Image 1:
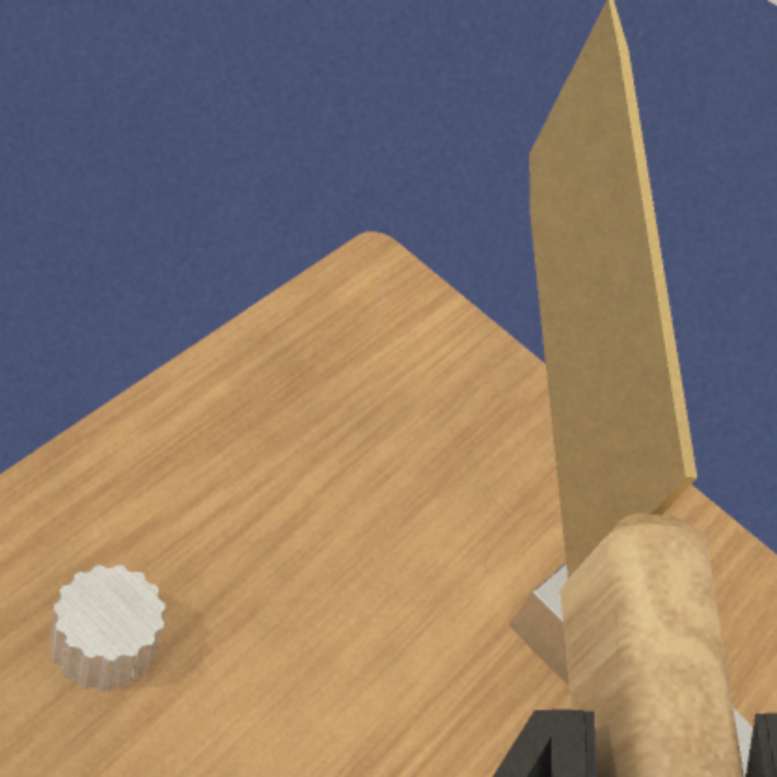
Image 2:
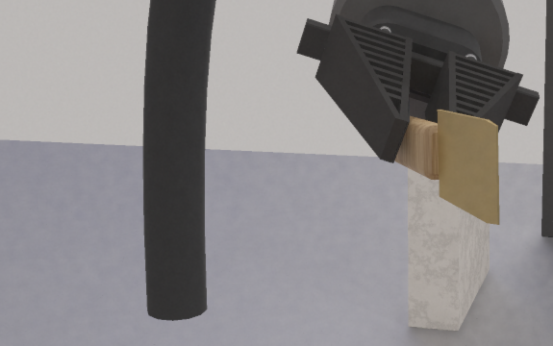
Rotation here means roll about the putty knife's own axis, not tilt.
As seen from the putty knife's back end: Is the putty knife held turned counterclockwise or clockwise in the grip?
clockwise
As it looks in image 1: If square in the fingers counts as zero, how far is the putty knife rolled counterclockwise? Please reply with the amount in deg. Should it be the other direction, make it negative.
-19
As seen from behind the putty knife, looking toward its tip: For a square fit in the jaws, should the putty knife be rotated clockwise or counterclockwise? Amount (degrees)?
counterclockwise, 19°
